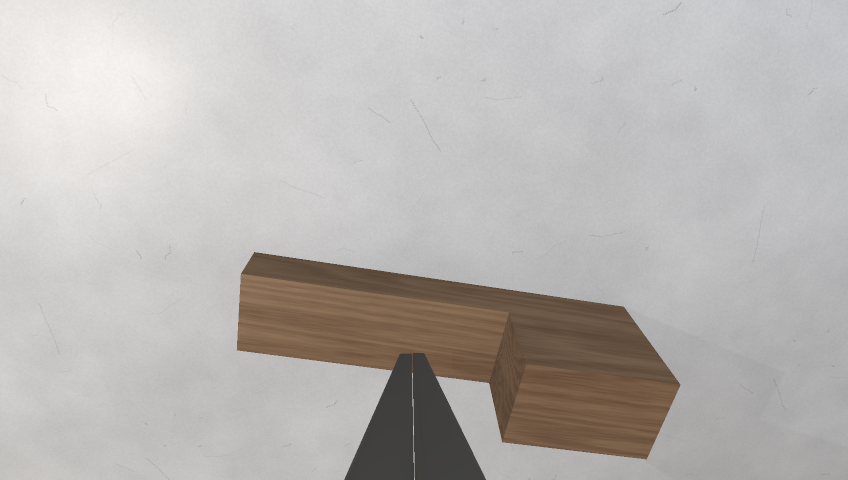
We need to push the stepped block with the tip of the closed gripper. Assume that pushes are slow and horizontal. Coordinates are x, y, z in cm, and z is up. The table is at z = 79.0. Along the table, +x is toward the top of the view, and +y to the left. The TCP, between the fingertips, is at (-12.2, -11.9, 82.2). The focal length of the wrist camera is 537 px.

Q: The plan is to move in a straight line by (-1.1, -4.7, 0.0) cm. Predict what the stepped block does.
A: It slides along with almost no turn.

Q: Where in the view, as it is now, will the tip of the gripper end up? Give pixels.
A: (546, 385)

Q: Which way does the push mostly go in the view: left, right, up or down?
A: right

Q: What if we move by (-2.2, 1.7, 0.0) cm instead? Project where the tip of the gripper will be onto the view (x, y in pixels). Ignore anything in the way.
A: (365, 412)

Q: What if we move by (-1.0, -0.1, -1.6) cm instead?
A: (415, 357)
